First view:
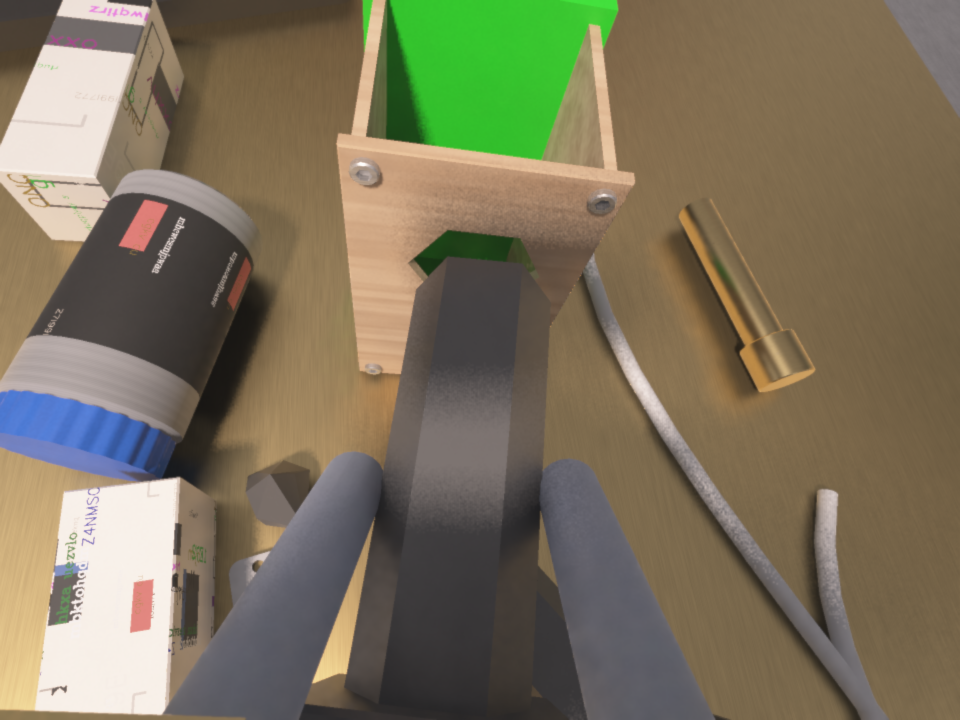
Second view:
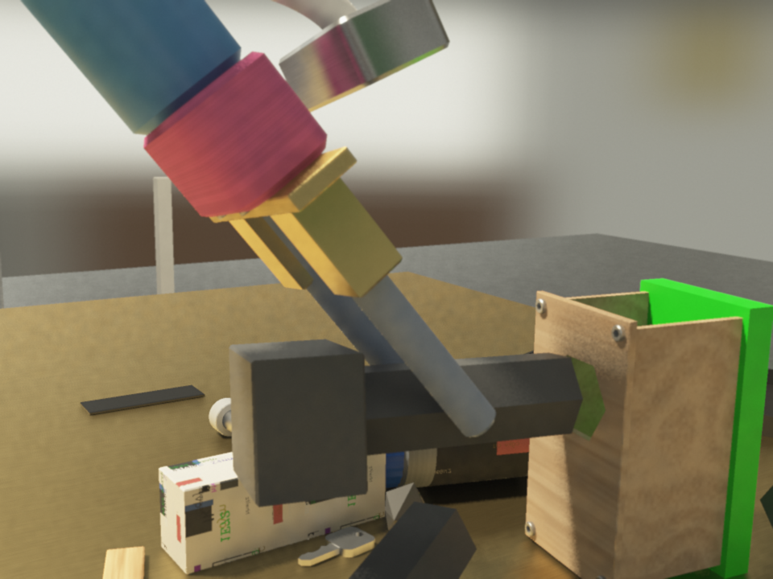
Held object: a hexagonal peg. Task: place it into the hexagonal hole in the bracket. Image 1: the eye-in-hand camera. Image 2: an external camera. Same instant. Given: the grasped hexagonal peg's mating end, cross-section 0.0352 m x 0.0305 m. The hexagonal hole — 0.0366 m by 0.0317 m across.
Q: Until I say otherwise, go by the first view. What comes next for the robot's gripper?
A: Tilt the hexagonal peg's back end 5 degrees right, pivoting on its tip. Roll it 8 degrees clockwise, as seen from its back end. Move the hexagonal peg 2.4 mm left and 3.6 mm away from the camera. Then slide it straight in.
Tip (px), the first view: (483, 295)
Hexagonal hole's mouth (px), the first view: (474, 270)
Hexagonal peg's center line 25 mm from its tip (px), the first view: (473, 383)
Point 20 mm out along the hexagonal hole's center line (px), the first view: (473, 334)
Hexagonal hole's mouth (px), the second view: (577, 397)
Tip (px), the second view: (559, 392)
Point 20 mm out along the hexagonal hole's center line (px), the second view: (536, 402)
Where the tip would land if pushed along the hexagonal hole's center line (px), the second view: (581, 389)
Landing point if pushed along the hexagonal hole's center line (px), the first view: (483, 262)

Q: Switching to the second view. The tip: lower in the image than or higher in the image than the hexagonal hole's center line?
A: Higher

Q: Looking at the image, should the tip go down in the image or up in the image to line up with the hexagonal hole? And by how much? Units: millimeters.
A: 3.0 mm down
